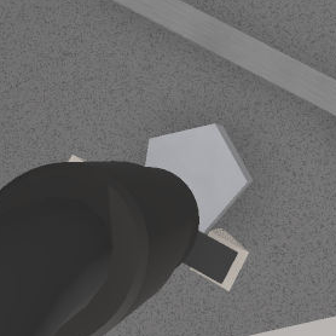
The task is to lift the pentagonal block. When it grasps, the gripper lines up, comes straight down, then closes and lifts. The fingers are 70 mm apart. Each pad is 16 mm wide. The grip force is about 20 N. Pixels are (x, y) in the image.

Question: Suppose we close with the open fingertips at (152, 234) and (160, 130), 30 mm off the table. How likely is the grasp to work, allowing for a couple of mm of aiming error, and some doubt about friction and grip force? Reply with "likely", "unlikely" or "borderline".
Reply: borderline
